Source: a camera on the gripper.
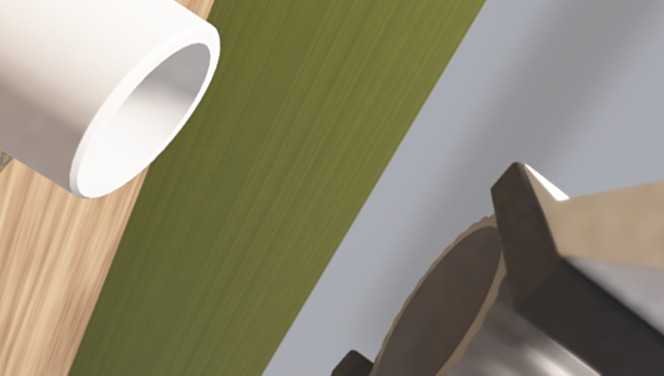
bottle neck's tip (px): [156, 113]
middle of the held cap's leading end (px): [435, 310]
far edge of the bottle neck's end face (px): [179, 129]
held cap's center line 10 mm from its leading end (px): [487, 347]
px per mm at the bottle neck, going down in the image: 7.3
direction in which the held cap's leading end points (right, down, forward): [-0.79, -0.61, -0.10]
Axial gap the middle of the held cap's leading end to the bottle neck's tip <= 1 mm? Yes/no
no
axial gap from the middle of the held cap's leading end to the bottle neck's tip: 49.6 mm
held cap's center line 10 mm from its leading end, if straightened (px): [490, 344]
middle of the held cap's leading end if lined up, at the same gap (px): [444, 296]
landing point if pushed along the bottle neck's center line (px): [147, 127]
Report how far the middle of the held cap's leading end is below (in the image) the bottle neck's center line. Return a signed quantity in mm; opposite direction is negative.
+2.4
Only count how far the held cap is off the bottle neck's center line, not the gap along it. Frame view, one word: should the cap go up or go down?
up
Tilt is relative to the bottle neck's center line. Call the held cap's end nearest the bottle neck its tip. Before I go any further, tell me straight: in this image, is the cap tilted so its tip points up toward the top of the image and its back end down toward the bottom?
Yes
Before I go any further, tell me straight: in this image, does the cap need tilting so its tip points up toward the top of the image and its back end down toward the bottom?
No
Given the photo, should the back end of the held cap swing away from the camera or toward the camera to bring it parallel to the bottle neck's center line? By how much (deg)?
toward, 2°
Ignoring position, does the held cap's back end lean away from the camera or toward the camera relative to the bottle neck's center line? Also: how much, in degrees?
away, 2°
